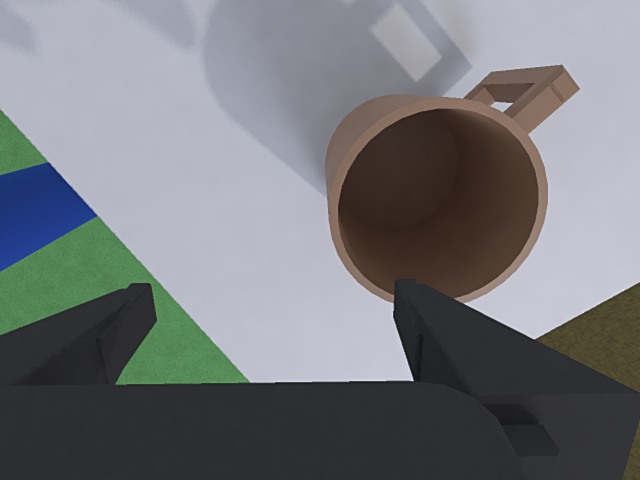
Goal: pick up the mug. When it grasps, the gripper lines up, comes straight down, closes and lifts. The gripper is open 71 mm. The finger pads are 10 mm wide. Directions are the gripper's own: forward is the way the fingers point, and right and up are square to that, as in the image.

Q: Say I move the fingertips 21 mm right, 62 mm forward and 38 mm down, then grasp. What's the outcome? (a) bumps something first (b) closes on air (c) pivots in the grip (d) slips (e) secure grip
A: b

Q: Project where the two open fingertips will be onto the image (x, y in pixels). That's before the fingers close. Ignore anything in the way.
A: (260, 311) and (413, 309)

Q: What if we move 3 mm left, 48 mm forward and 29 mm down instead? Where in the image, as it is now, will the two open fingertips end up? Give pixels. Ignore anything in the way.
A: (198, 311) and (365, 308)

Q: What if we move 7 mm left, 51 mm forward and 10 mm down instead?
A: (184, 265) and (354, 263)

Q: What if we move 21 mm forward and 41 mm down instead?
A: (191, 371) and (379, 369)
